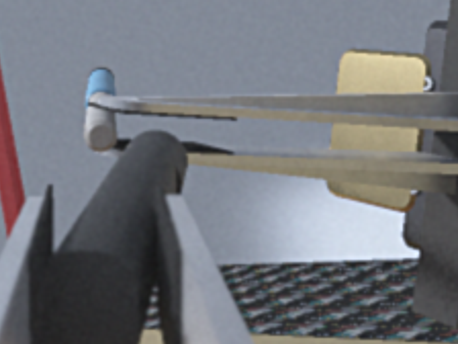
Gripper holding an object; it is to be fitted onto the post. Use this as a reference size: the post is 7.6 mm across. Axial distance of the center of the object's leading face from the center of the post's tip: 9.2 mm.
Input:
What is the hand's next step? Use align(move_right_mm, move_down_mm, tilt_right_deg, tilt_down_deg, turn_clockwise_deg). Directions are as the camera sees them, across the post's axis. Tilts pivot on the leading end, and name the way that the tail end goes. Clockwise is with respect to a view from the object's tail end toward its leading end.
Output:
align(-11.9, -3.8, 8, 0, 0)
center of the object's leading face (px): (156, 161)
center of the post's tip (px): (100, 136)
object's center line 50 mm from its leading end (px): (130, 219)
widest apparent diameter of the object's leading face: 64 px
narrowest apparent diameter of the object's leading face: 62 px
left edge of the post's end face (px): (88, 136)
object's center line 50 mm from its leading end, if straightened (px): (174, 220)
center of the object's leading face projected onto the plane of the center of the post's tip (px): (153, 153)
